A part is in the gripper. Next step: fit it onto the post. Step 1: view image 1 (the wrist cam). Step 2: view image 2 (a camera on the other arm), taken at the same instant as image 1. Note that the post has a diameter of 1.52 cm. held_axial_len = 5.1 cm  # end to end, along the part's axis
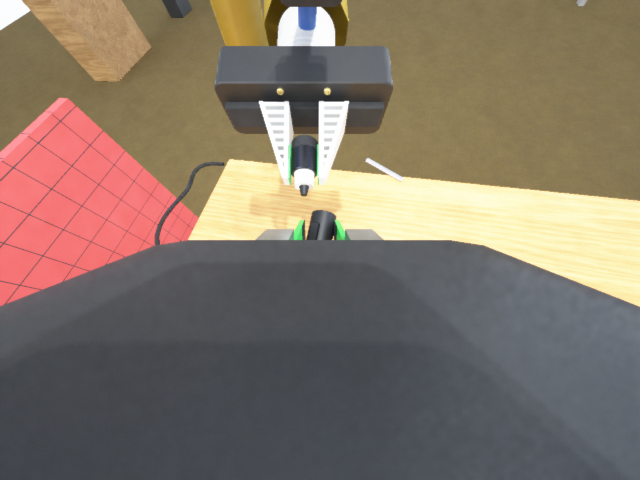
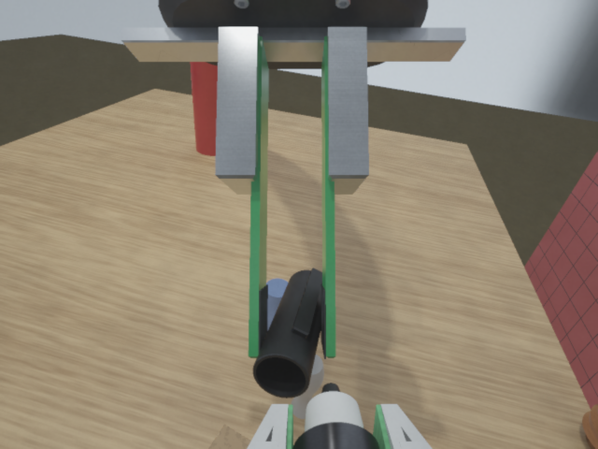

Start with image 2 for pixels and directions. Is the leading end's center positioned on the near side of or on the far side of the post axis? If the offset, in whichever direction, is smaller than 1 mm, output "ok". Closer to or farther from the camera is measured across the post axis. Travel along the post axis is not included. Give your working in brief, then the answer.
Image 2: leading end at (280, 377), post at (330, 388)
Image 1: leading end at (324, 214), post at (303, 195)
Let g be the gap along the axis, d the offset away from image 2's camera, and s the offset to the right in image 2
s ≈ -14.9 mm
In image 2 it looks 4.2 mm out along the axis: 0.75 g - 0.65 d - 0.06 s = 4.2
In image 1 it looks 14.2 mm out along the axis: 0.91 g + 0.41 d + 0.03 s = 14.2
Solving: g = 12.1 mm, d = 8.9 mm
Answer: Far side
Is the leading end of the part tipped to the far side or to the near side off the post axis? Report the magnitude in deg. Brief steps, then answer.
Leading end at (280, 377)
50 mm back along its center line: (308, 288)
If it were straight, that would be at (287, 288)
The difference has a component of 0.9 px to the near side
At about 1.86 px/mm, that's 0.9 / 1.86 = 0.5 mm
Its rear end leans asin(0.5 / 50) = 1° that way, so its leading end points to the far side
Answer: Far side, 1°
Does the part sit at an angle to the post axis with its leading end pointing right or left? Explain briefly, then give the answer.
Leading end at (280, 377)
50 mm back along its center line: (308, 288)
If it were straight, that would be at (287, 288)
The difference has a component of 20.3 px right
At about 2.2 px/mm, that's 20.3 / 2.2 = 9.2 mm
Its rear end leans asin(9.2 / 50) = 11° that way, so its leading end points left
Answer: Left
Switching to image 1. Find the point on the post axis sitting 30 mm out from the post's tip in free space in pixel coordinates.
(303, 234)
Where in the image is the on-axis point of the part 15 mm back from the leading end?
(320, 233)
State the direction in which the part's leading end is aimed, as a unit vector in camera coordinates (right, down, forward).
[0.18, -0.95, 0.26]
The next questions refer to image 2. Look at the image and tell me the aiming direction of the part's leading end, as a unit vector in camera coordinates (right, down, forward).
[-0.18, 0.39, -0.90]
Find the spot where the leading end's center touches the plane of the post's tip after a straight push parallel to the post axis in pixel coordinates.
(277, 411)
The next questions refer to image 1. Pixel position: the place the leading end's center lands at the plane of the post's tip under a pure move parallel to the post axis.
(324, 200)
